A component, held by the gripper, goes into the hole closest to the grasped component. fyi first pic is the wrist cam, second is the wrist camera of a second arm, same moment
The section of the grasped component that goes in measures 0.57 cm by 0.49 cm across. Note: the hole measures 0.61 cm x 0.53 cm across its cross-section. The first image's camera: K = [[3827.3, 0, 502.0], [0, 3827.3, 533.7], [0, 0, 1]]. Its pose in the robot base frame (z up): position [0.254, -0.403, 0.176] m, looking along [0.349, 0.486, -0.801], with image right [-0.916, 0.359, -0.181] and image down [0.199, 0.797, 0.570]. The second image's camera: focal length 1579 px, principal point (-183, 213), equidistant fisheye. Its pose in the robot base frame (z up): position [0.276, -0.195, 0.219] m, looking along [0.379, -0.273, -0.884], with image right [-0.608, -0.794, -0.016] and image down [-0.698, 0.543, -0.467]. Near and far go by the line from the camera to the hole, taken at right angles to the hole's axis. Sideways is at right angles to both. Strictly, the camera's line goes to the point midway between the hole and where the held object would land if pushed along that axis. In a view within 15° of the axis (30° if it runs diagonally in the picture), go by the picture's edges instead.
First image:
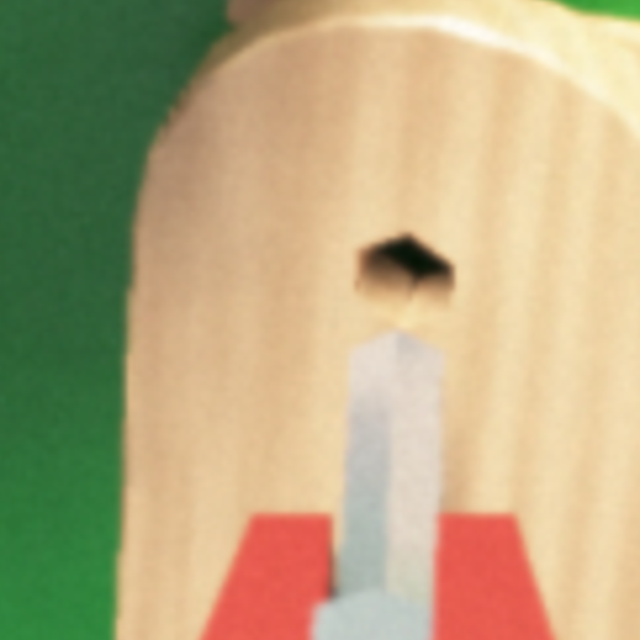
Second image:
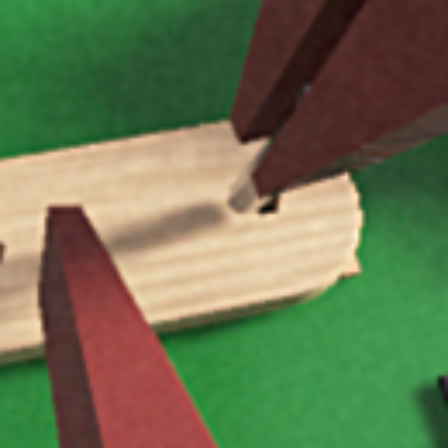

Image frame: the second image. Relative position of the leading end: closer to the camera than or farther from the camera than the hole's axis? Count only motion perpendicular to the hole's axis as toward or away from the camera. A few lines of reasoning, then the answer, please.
The second image: leading end at (242, 199), hole at (263, 199)
The first image: leading end at (397, 369), hole at (404, 281)
Let g be the gap along the axis, d the offset away from the second image's camera, and s the offset to the right in the second image
s ≈ -3.0 mm
In the second image it looks -1.5 mm out along the axis: 0.53 g + 0.85 d + 0.01 s = -1.5
In the first image it looks 4.5 mm out along the axis: 0.55 g - 0.38 d - 0.74 s = 4.5
Solving: g = 2.1 mm, d = -3.0 mm
Answer: closer
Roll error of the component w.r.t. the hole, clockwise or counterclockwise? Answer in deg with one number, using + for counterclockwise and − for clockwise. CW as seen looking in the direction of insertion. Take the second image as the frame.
5
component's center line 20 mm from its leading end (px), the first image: (388, 598)
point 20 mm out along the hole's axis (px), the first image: (322, 493)
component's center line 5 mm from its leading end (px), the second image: (251, 189)
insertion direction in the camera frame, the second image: [0.02, 0.47, 0.88]
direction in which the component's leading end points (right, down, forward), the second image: [-0.02, 0.30, 0.95]
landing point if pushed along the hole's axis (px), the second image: (239, 206)
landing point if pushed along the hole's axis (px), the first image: (405, 348)
